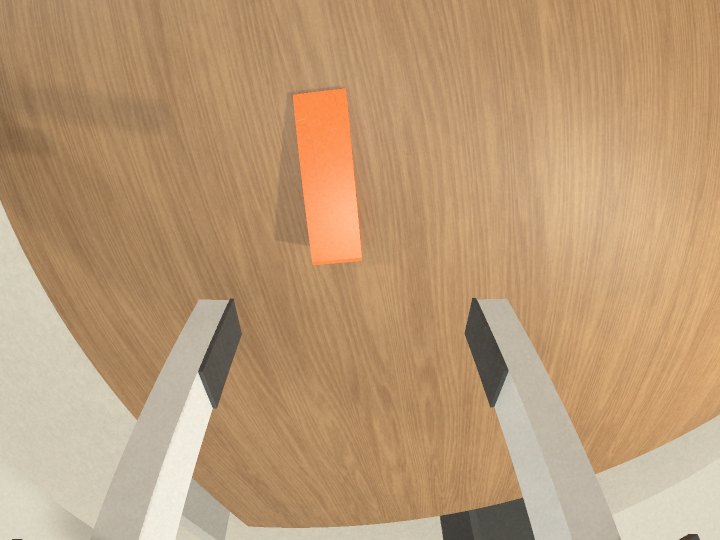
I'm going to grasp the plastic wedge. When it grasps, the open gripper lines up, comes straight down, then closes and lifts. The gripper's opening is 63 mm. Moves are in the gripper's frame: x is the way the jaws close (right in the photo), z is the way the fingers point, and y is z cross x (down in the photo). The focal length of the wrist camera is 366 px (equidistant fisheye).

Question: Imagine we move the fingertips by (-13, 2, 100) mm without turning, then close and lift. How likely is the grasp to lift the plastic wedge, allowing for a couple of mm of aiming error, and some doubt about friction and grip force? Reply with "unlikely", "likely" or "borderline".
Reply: borderline

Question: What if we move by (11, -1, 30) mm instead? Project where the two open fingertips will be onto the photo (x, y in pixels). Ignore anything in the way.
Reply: (291, 259) and (475, 259)

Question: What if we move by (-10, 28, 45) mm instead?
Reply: (254, 303) and (404, 303)
